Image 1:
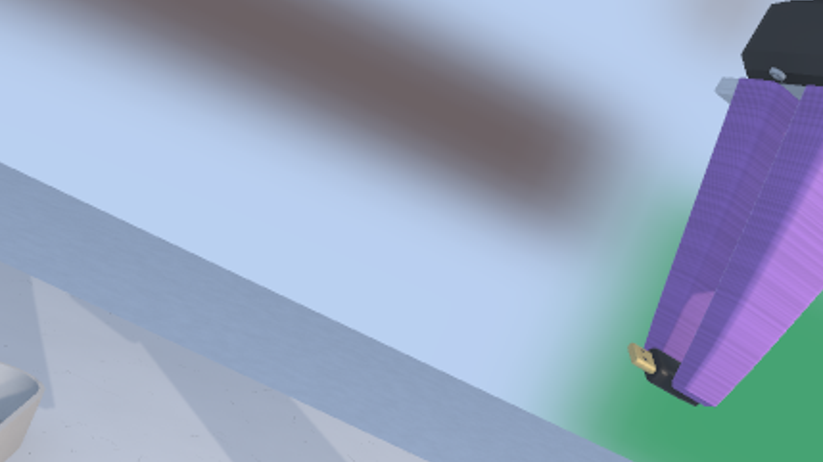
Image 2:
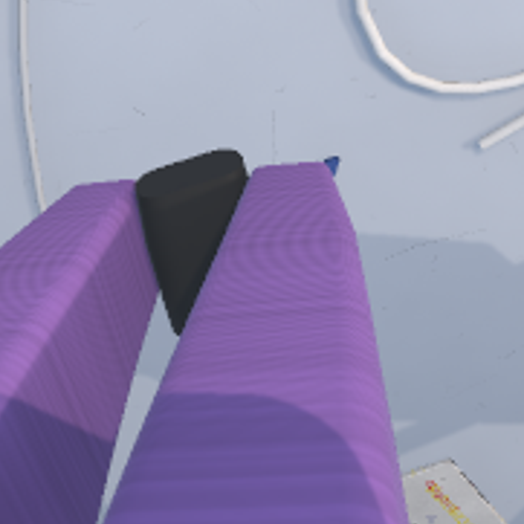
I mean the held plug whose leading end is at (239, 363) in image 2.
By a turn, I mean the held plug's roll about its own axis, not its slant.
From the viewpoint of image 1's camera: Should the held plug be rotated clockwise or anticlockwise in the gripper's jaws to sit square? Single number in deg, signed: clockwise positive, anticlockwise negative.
-26
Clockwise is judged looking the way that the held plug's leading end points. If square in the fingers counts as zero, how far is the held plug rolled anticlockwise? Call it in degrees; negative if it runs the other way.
26
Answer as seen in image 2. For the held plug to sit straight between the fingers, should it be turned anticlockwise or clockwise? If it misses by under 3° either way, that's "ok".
Clockwise
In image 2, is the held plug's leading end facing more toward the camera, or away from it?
Away
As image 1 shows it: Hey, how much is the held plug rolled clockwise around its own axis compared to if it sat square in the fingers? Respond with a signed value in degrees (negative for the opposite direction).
26
